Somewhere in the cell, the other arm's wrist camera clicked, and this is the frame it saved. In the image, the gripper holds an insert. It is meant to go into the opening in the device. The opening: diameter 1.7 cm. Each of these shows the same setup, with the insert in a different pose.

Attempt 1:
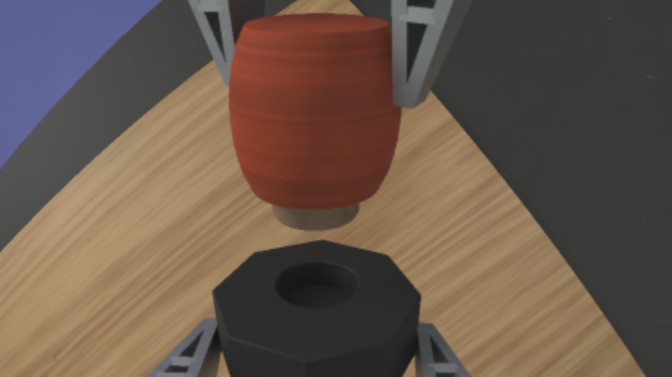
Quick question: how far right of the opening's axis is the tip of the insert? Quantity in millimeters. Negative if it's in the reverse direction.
0.0

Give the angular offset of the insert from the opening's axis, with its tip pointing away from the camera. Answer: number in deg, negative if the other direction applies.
0.0

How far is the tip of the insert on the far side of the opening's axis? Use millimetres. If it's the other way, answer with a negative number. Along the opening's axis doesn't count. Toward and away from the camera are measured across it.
0.0

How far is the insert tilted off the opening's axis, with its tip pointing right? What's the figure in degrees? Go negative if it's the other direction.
0.0

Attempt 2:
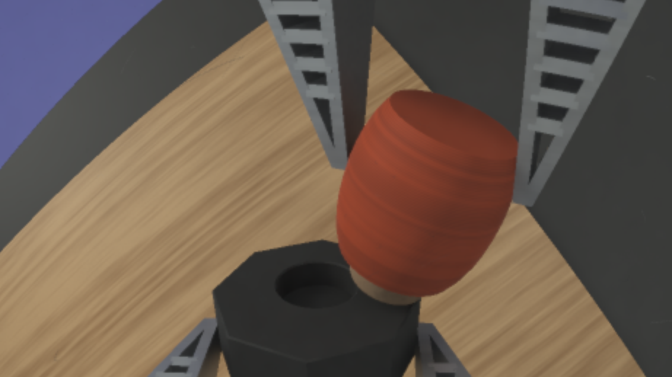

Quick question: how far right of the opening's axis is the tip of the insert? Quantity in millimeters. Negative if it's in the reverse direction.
14.2

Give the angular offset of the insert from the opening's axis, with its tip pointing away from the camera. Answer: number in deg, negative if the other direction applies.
5.9

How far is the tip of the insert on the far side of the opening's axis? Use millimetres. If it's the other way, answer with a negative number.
-1.4

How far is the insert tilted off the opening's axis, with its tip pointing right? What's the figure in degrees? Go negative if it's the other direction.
-15.5

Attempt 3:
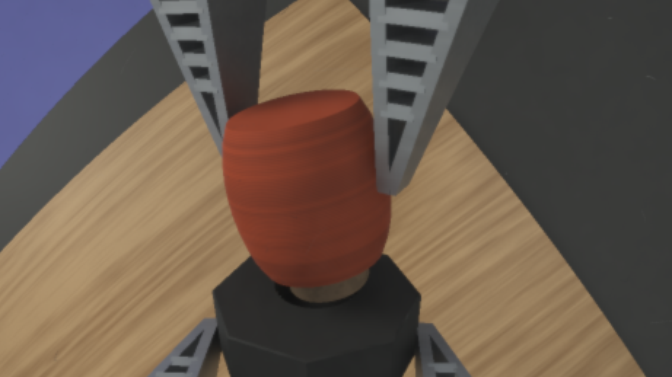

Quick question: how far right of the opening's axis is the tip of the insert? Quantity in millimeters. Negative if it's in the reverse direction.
2.6

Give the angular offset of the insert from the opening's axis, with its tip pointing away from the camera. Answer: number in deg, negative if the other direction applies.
-2.3

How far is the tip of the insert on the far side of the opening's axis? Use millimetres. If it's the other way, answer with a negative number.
-1.5

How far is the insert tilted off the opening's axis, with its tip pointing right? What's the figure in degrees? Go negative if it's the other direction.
10.6

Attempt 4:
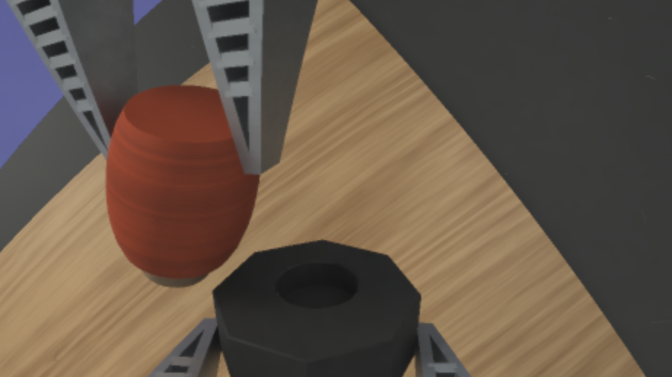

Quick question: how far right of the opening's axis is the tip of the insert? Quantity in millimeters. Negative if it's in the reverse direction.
-29.3

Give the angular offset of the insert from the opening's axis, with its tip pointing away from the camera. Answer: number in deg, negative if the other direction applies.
9.5

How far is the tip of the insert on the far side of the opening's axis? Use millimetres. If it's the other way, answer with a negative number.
10.8

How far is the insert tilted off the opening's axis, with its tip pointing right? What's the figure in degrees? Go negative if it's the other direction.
-11.6
